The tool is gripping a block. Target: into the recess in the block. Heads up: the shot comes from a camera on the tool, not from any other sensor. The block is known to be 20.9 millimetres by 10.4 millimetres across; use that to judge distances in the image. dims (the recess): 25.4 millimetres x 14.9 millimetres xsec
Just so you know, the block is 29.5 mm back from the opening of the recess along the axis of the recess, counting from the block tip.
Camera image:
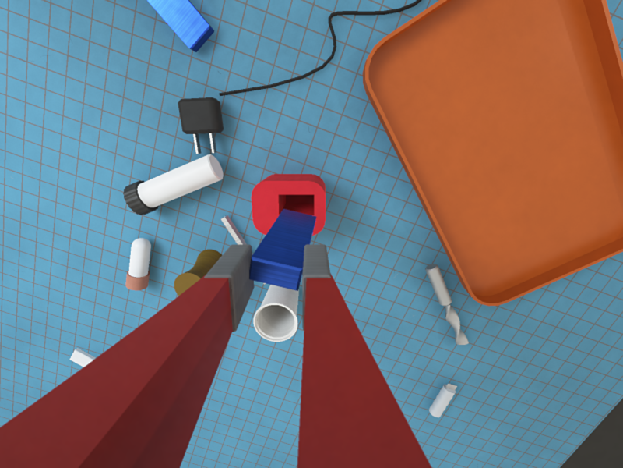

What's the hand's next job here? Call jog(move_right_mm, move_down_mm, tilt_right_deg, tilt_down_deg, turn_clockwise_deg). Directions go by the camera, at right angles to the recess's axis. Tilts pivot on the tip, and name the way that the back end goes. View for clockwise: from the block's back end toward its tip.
jog(-4.1, -3.0, 3, -2, -12)
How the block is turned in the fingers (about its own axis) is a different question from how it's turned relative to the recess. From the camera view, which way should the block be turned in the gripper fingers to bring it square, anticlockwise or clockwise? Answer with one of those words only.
anticlockwise
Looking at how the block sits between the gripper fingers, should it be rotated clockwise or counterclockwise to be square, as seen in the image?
Counterclockwise
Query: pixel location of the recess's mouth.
[296, 204]
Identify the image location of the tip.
[298, 220]
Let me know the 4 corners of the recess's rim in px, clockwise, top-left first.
[278, 194], [314, 194], [314, 215], [279, 214]
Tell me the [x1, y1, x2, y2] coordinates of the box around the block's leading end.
[282, 210, 315, 229]
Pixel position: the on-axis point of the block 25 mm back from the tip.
[292, 234]
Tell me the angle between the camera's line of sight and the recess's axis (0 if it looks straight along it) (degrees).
14°
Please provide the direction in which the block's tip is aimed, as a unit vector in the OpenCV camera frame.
[0.09, -0.35, 0.93]
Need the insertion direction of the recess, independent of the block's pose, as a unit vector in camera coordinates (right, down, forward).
[0.04, -0.31, 0.95]
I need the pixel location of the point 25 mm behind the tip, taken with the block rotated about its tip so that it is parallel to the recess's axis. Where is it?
[294, 232]
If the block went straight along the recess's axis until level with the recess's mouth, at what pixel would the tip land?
[302, 209]
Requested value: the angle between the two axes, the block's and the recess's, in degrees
4°
